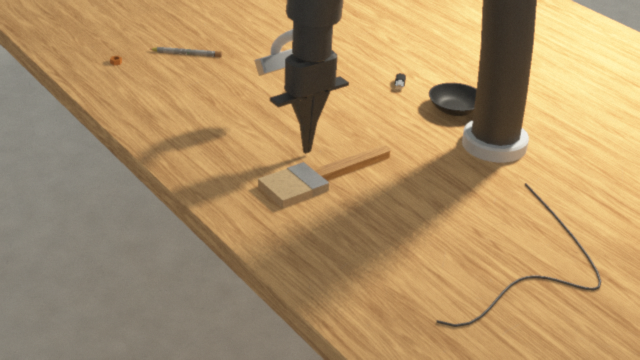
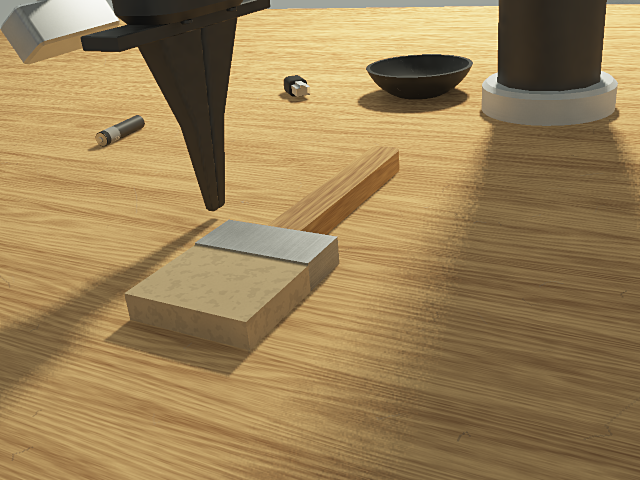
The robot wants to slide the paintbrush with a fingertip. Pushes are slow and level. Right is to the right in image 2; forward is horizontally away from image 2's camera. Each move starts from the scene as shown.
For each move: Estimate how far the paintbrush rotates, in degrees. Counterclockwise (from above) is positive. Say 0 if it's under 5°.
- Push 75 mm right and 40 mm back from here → -28
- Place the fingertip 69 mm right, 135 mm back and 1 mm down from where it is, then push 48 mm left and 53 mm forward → -12
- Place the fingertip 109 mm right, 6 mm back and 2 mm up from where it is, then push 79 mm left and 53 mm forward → 29
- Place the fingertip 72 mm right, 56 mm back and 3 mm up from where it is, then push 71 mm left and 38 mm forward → 32
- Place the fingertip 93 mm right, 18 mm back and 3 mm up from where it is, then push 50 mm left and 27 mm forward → 19
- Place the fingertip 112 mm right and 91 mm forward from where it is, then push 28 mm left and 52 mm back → 0
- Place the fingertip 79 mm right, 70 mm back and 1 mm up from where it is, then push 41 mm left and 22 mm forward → 0
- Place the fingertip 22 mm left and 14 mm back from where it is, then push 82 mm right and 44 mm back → 0
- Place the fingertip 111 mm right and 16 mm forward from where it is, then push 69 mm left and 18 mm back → 18
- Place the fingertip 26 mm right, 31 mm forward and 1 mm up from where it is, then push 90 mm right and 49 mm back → -35
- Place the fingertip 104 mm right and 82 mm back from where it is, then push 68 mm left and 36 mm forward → 0
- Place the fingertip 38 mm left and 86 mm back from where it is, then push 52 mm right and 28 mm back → 19
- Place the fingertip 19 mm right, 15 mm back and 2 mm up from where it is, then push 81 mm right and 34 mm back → -41
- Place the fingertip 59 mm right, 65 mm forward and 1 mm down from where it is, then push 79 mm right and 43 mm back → -27
